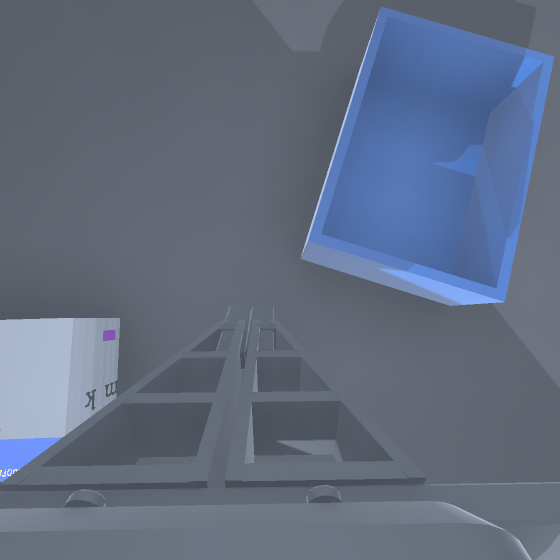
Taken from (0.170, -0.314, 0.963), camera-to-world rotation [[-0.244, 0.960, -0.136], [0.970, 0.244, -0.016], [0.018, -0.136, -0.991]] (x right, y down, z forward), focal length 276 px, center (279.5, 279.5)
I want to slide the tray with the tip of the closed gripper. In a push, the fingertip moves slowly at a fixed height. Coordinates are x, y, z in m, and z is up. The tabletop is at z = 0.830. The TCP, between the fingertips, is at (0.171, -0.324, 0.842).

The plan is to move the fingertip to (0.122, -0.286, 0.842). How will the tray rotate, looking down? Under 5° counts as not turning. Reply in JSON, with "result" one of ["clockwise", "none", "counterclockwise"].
{"result": "none"}

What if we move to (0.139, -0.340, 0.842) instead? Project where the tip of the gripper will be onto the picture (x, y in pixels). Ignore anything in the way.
(236, 234)
